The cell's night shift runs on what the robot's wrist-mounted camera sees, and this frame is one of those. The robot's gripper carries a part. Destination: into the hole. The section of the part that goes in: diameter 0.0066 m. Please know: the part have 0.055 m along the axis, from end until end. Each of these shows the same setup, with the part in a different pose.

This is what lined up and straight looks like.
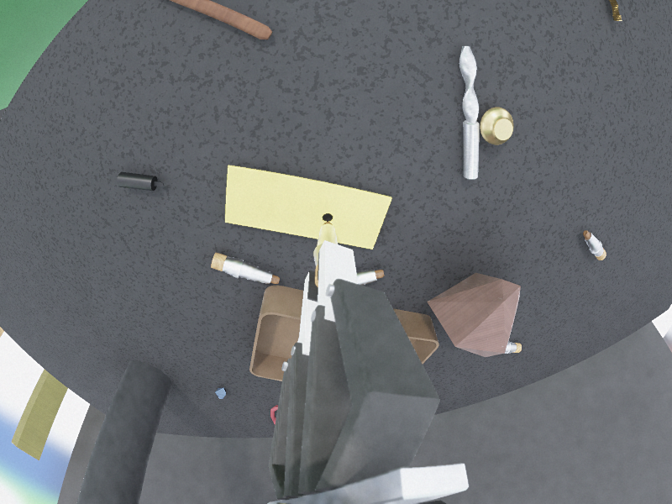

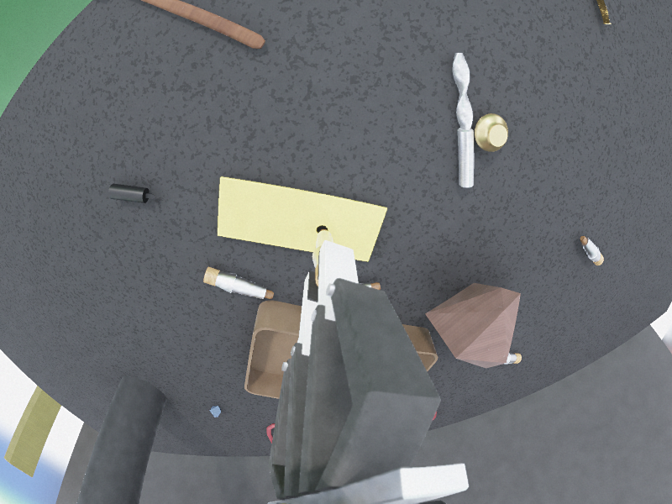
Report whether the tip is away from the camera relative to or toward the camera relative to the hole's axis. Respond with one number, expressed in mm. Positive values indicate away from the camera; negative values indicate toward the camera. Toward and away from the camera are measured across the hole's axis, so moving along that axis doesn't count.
1.0
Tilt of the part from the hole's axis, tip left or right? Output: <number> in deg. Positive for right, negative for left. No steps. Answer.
-1.5
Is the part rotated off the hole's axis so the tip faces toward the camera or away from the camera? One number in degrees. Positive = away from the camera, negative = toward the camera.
3.5
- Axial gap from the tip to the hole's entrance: 0.8 mm

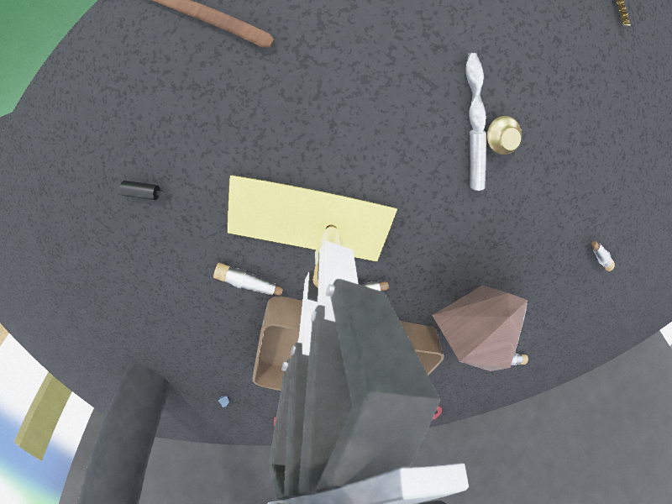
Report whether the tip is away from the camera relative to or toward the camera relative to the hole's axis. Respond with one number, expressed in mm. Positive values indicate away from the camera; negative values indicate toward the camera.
-1.8
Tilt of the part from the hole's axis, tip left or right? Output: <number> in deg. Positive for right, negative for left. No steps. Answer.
2.8
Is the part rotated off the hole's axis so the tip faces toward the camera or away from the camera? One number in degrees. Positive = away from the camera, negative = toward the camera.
2.4
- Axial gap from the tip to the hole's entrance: 1.2 mm

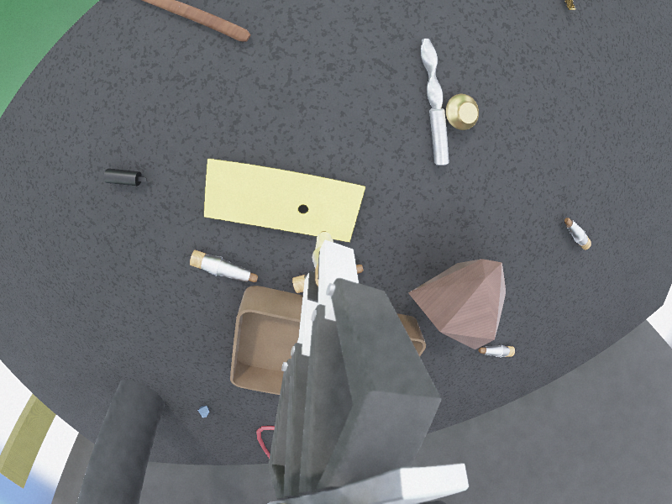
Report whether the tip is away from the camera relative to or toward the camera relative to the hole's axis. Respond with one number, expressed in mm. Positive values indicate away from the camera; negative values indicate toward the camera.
11.9
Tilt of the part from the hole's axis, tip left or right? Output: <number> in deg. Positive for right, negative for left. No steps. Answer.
-0.5
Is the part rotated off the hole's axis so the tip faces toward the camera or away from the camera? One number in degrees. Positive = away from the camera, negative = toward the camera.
1.3
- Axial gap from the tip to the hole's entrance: 14.0 mm

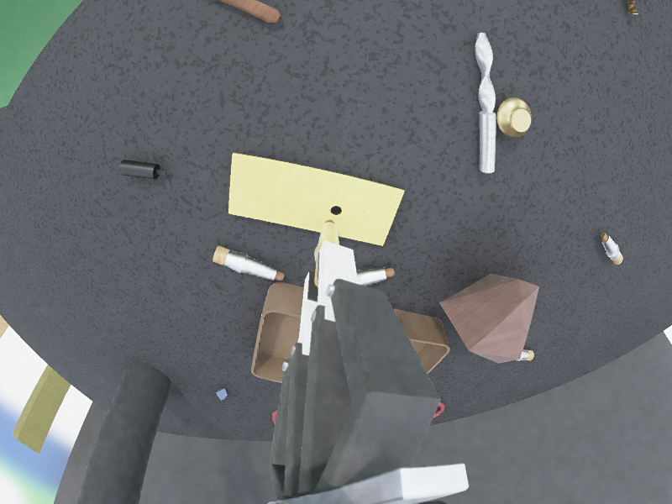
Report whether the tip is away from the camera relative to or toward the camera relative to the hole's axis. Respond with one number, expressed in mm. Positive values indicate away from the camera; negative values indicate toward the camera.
7.8
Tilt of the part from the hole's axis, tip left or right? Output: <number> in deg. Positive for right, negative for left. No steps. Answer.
-0.7
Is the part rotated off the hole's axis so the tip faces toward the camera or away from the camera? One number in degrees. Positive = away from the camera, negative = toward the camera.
-2.8
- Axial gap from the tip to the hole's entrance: 1.5 mm

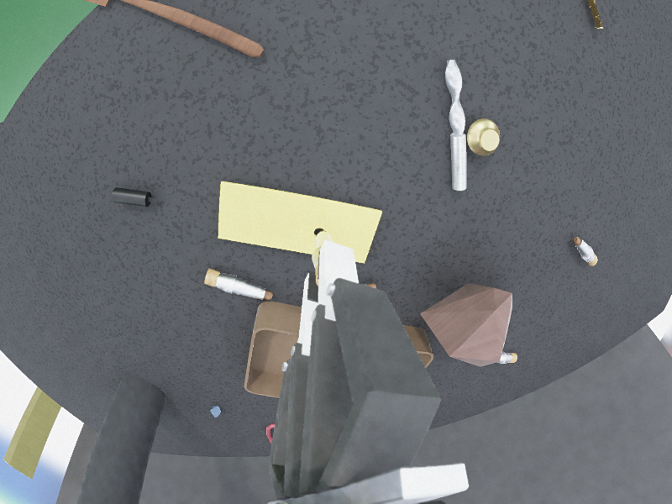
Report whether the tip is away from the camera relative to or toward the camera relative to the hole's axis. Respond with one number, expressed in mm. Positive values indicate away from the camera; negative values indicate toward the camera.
-2.6
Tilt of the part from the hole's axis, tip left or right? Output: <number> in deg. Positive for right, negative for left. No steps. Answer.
-1.9
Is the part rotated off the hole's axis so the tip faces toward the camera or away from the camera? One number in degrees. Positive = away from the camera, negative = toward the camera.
4.3
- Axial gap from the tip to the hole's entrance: 5.7 mm

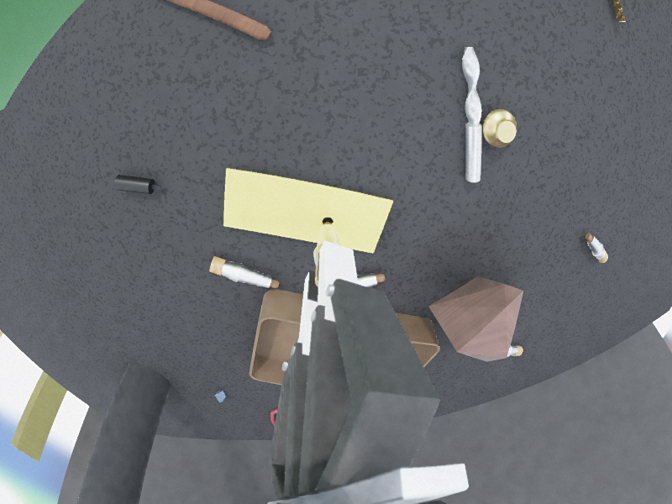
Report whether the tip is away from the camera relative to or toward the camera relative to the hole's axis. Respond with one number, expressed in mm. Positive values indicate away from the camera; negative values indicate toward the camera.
-0.1
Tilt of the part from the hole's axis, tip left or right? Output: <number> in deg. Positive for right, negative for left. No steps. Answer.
-0.2
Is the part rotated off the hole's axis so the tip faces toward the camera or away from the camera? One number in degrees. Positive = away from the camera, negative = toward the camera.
0.2
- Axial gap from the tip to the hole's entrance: 4.1 mm

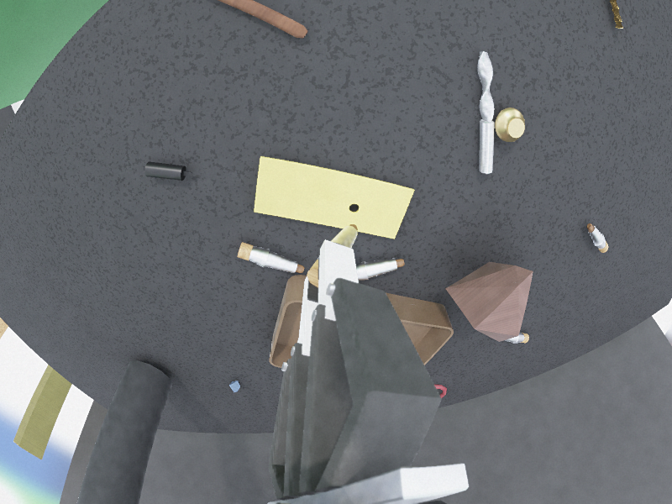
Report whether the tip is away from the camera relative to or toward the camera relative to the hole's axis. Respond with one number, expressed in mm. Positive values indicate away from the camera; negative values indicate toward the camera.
0.0
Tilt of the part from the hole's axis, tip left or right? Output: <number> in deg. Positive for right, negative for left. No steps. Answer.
22.7
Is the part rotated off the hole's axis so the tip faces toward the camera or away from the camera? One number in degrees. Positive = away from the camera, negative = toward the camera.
5.0
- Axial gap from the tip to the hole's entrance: 24.5 mm
